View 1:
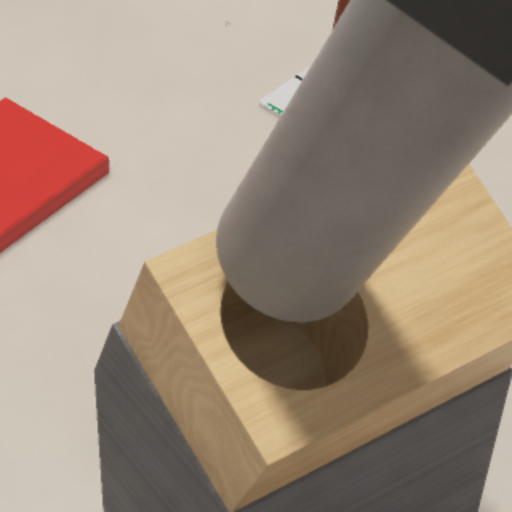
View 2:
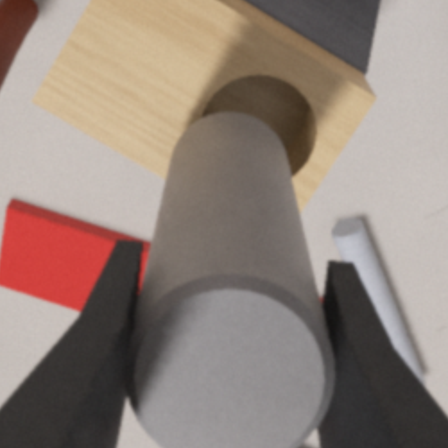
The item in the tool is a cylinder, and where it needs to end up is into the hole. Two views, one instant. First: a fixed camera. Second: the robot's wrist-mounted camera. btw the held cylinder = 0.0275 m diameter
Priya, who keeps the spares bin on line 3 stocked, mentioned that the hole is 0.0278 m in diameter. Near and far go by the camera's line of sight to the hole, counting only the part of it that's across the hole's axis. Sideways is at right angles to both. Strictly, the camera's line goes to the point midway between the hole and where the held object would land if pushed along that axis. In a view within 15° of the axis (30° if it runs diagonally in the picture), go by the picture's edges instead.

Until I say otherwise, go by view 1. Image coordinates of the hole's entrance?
(294, 318)

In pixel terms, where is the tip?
(287, 254)

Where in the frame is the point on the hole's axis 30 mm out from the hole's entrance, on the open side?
(346, 241)

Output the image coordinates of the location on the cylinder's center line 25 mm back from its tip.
(336, 187)

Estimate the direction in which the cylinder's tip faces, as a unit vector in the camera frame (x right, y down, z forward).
[-0.24, 0.29, 0.93]

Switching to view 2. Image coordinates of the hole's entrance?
(258, 132)

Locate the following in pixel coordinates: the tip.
(228, 168)

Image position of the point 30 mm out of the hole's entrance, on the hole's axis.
(261, 169)

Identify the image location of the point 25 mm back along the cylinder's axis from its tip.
(229, 197)

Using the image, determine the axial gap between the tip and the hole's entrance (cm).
0.7

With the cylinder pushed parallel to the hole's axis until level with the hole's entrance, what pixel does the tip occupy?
(229, 160)

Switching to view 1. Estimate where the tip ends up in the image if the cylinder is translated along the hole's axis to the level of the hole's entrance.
(277, 270)

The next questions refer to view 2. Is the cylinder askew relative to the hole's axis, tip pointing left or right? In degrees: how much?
0°

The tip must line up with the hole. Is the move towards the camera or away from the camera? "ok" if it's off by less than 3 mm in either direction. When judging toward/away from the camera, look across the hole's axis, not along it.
Towards

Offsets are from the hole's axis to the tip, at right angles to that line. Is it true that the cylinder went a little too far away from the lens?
Yes

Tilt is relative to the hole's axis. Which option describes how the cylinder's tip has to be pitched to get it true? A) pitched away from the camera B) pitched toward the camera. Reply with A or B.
B

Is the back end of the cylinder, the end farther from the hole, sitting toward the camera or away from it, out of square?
Toward the camera
